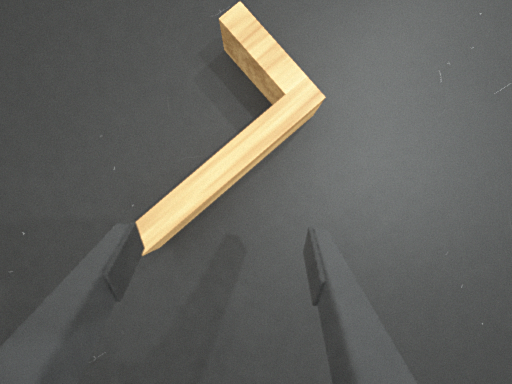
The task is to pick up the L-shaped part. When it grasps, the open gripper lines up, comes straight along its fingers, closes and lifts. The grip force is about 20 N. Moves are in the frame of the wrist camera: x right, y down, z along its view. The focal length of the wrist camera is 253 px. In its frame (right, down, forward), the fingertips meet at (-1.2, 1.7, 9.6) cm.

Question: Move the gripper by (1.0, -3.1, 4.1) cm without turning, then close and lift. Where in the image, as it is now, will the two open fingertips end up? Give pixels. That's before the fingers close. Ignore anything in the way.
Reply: (195, 164) and (309, 168)

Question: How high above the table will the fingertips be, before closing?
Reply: 1.2 cm

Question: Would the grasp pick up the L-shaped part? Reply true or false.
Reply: false

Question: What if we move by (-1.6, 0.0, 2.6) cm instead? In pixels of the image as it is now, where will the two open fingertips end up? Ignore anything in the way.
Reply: (132, 225) and (261, 229)

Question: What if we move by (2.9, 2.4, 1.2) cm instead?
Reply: (222, 287) and (367, 290)
